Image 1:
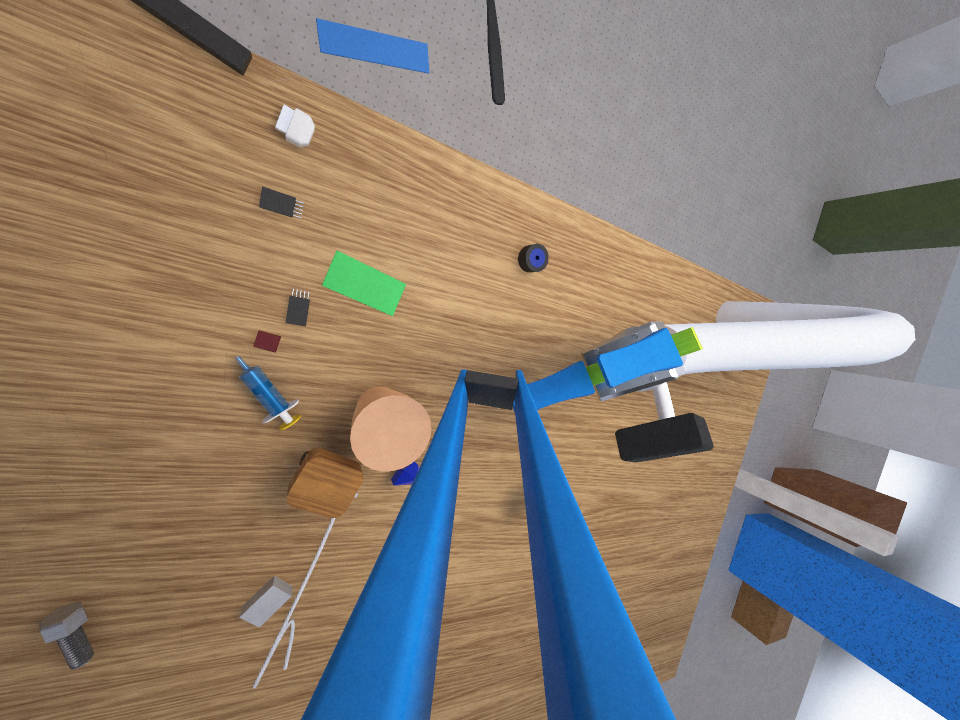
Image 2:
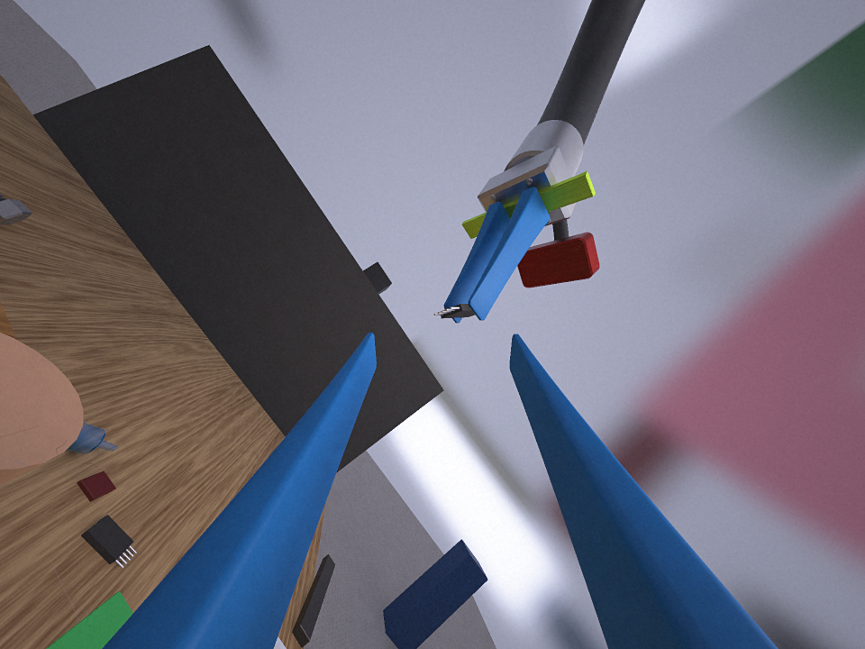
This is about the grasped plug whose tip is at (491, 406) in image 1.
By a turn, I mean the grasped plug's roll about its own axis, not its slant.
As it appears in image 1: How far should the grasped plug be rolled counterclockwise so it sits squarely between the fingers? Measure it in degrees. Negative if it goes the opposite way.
9.5

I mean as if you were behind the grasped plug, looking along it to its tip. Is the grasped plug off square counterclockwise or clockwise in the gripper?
Clockwise

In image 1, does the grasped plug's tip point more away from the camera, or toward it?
Away
